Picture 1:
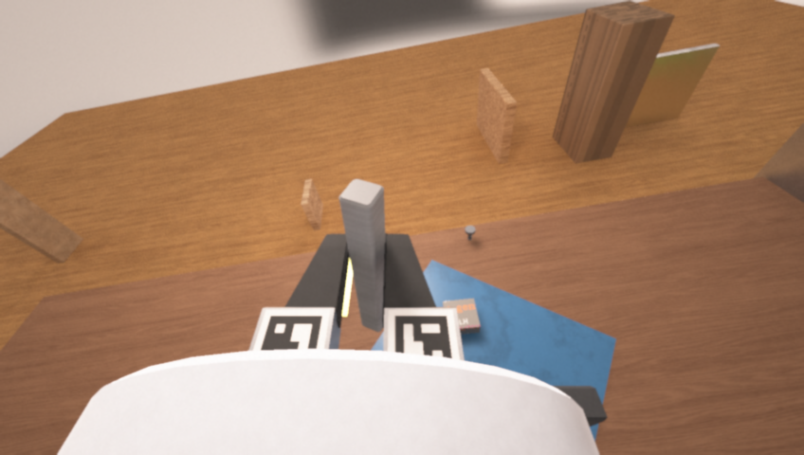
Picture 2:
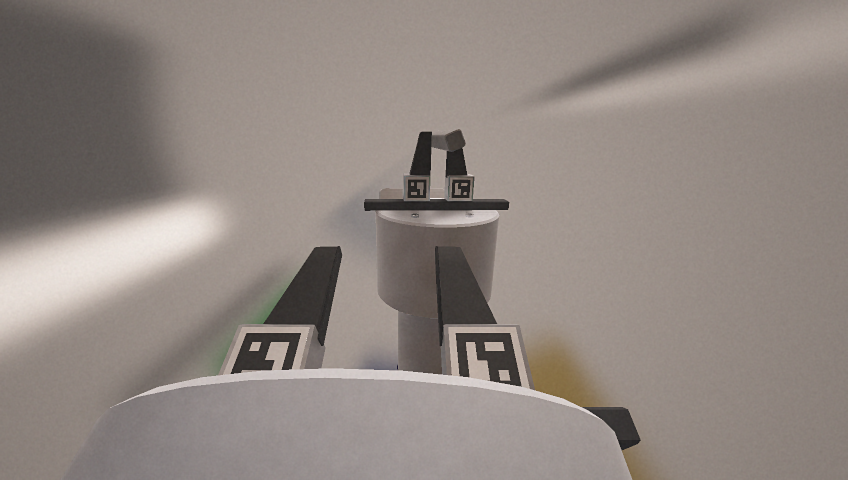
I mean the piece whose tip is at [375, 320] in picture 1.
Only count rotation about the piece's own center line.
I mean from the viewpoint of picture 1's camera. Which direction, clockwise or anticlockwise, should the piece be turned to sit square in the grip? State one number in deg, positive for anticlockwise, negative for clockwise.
+23
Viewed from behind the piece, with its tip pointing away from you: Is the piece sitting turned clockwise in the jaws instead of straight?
Yes
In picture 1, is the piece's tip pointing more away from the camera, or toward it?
Away
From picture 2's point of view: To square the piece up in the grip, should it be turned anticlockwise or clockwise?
Clockwise
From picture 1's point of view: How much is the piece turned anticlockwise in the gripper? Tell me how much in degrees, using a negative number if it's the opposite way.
-23
